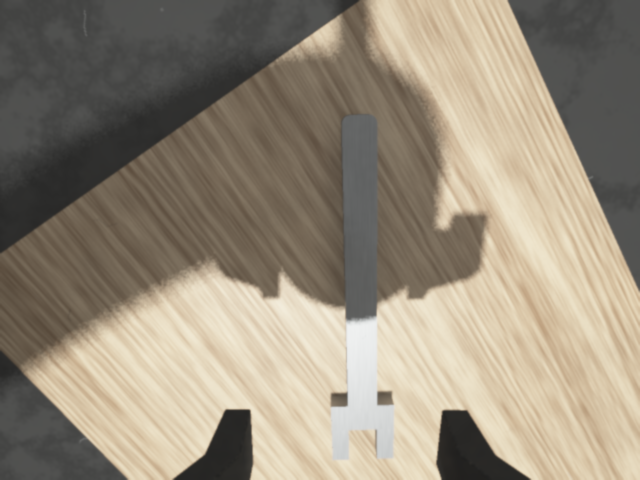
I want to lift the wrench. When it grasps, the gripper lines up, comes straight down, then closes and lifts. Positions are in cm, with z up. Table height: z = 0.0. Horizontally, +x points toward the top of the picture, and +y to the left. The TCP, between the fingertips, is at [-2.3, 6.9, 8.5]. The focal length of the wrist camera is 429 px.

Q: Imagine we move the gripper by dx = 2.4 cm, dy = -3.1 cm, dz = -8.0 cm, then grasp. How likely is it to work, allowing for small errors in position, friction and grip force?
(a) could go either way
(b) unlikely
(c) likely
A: c

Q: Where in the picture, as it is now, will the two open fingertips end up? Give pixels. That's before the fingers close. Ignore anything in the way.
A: [335, 281] and [462, 282]

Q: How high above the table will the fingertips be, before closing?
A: 0.5 cm
